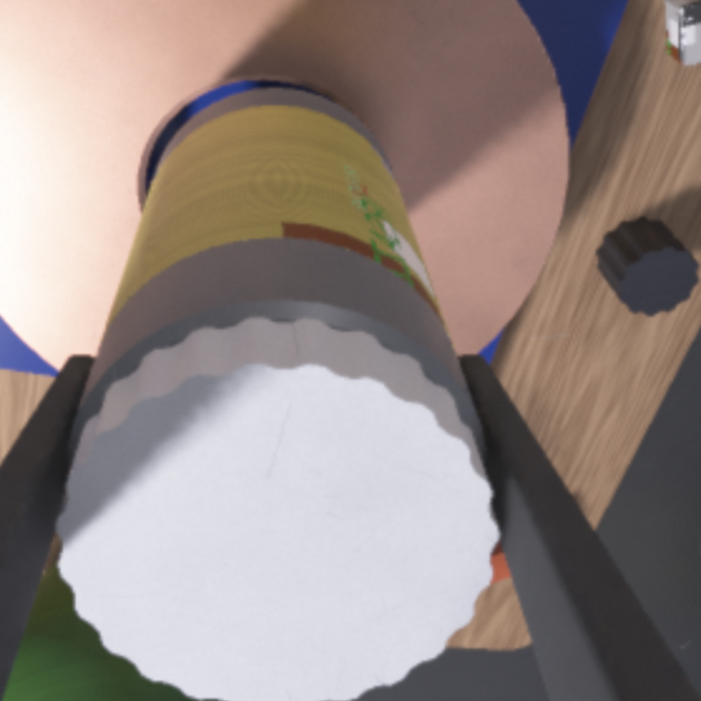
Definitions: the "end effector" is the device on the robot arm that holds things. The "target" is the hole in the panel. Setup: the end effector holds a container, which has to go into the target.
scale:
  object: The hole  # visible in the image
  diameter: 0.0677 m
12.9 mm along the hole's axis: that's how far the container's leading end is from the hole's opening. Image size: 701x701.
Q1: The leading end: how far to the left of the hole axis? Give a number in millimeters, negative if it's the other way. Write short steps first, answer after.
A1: Leading end at x=274, y=203, hole at x=262, y=193
Gap along the axis ≈ 12.9 mm
Pushed straight in, it lands at x=274, y=182
Its miss has a component of 11.5 px to the right
Scale that way ≈ 3.53 px/mm
Offset = 11.5 / 3.53 = 3.3 mm
Answer: -3.3
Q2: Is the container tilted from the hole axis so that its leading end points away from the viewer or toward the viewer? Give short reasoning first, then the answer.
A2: If it were straight, the container would be seen about 29° from end-on
It's seen about 23° from end-on
Its back end leans 29 - 23 = 6° toward the viewer, so its leading end points away from the viewer
Answer: Away
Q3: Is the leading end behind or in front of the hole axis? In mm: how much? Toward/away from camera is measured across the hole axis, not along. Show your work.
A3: Leading end at x=274, y=203, hole at x=262, y=193
Gap along the axis ≈ 12.9 mm
Pushed straight in, it lands at x=274, y=182
Its miss has a component of 11.3 px toward the viewer
Scale that way ≈ 3.13 px/mm
Offset = 11.3 / 3.13 = 3.6 mm
Answer: In front, 3.6 mm
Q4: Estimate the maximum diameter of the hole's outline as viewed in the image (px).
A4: 237 px
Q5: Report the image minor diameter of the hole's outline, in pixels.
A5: 209 px
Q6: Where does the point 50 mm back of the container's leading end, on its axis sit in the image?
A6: x=275, y=290
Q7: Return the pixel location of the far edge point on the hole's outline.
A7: x=261, y=291
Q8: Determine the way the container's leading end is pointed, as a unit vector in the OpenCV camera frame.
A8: [-0.01, -0.38, 0.93]
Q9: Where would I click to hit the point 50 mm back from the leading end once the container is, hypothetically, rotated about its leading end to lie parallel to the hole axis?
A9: x=274, y=311
